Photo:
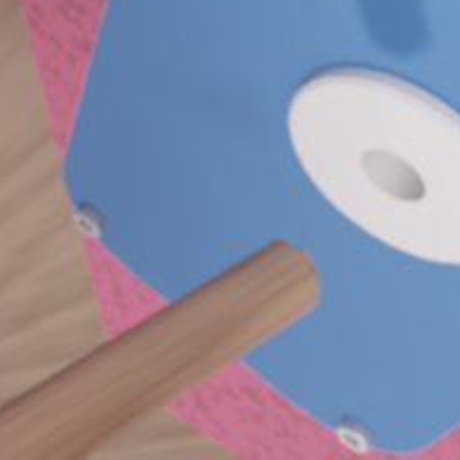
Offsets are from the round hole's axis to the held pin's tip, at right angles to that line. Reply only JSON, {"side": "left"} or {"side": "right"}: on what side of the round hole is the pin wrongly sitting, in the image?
{"side": "left"}
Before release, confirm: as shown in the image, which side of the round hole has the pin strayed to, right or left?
Left
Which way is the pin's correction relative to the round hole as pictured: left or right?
Right
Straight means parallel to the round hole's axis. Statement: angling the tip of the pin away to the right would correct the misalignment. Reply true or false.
false
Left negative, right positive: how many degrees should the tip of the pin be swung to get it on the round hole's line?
-20°
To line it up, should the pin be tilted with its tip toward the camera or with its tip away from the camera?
Tilt it 5° with its tip toward the camera.
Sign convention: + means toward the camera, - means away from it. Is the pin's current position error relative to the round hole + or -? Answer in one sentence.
The error is +.
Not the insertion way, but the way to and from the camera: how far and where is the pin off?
1.9 mm too close to the camera
